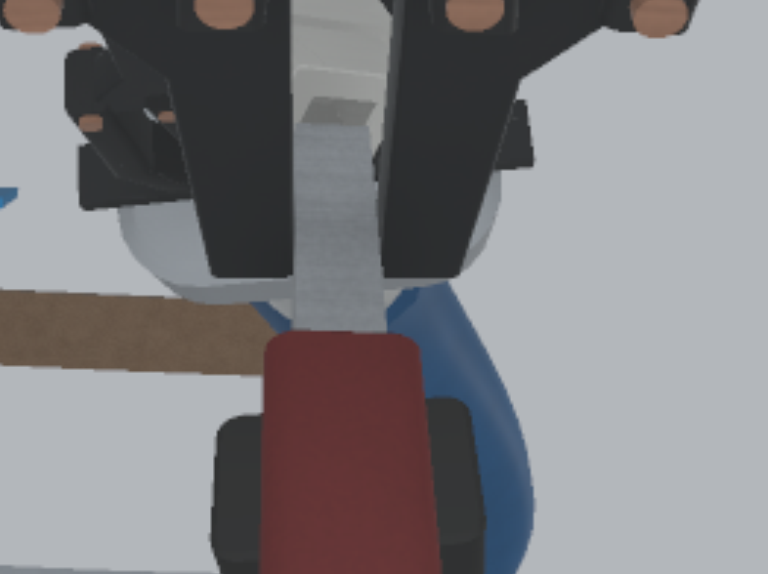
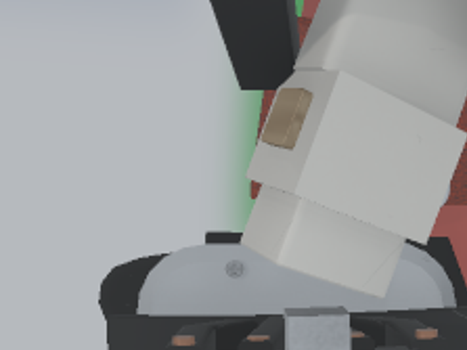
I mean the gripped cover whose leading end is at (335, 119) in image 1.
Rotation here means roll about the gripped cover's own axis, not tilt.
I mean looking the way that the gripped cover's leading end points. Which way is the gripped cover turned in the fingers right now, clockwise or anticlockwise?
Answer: anticlockwise
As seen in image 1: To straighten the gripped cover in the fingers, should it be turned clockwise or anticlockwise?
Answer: anticlockwise
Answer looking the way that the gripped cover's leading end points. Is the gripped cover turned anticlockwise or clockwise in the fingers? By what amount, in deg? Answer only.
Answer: anticlockwise, 31.7 degrees
